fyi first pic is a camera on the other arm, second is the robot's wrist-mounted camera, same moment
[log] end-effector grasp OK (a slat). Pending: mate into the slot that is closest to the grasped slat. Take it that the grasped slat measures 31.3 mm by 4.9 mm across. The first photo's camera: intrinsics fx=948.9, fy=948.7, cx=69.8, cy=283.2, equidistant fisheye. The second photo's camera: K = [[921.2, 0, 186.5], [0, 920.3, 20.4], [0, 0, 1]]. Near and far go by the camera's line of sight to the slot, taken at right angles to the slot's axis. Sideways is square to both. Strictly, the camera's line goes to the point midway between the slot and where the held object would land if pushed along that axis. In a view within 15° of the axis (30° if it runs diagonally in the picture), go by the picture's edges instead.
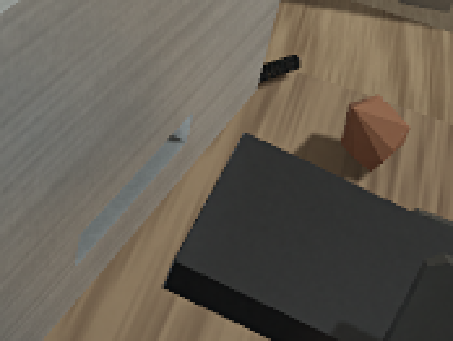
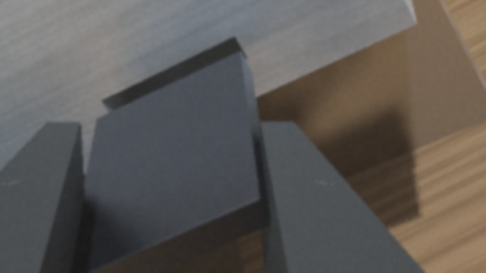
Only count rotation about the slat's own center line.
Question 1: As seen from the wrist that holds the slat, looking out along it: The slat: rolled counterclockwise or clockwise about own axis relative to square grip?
counterclockwise
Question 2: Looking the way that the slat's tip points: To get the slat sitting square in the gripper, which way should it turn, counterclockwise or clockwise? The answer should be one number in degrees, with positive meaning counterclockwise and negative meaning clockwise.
-28
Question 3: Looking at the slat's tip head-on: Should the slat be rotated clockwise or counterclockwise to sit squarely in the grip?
counterclockwise
